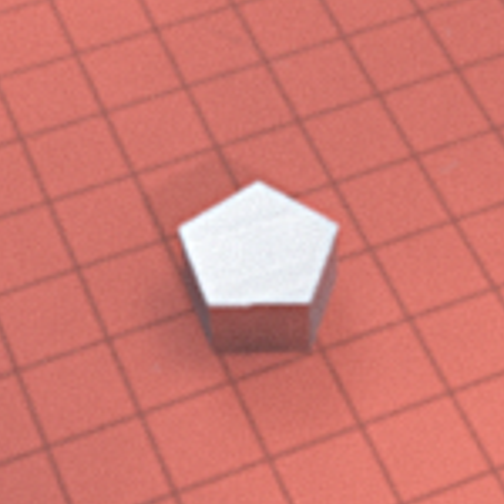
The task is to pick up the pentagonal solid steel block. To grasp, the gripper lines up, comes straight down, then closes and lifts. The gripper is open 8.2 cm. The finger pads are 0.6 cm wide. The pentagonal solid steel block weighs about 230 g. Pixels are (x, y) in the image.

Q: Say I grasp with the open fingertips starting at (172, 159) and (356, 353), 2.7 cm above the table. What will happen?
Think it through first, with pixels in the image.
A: Way in: clear.
Between the pads: nothing. They close 0.3 cm short of it.
Answer: The fingers miss it, and close on air.
